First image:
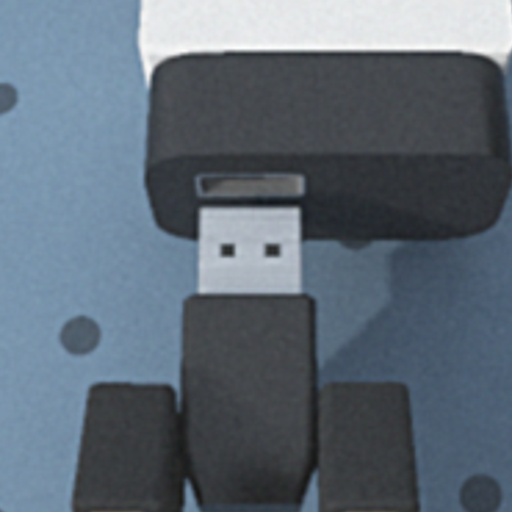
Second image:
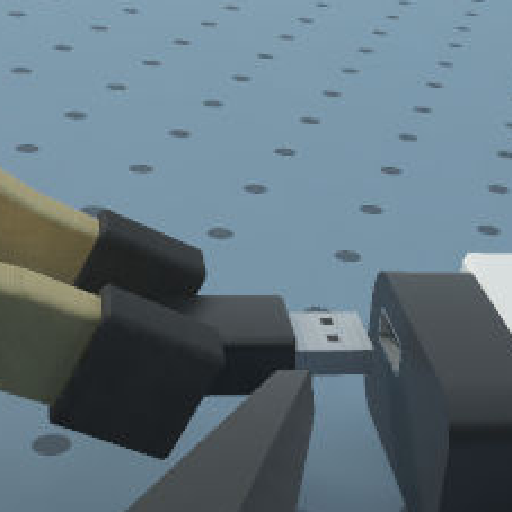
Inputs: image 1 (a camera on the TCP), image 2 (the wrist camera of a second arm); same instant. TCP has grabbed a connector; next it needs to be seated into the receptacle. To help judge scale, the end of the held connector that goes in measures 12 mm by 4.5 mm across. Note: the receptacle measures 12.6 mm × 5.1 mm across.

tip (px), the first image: [251, 214]
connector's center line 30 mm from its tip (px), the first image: [249, 456]
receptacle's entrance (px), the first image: [250, 185]
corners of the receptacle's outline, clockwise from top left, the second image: [382, 308], [401, 347], [397, 376], [379, 336]
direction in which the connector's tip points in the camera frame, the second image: [0.95, -0.01, 0.30]
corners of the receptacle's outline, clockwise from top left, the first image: [198, 176], [301, 176], [301, 194], [201, 195]
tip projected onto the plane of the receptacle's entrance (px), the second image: [389, 341]
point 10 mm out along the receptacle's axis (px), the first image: [250, 260]
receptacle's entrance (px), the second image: [389, 341]
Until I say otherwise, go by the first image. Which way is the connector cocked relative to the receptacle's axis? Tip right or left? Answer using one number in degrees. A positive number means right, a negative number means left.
0
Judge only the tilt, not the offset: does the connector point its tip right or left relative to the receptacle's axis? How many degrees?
0°
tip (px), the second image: [365, 342]
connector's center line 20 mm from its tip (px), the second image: [233, 344]
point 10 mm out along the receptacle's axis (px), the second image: [326, 342]
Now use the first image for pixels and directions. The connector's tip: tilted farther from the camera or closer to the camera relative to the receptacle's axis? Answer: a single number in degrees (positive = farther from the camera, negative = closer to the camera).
0
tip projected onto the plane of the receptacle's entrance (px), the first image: [251, 185]
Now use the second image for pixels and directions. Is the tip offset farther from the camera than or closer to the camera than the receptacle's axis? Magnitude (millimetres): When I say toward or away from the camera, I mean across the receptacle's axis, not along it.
closer, 0.1 mm
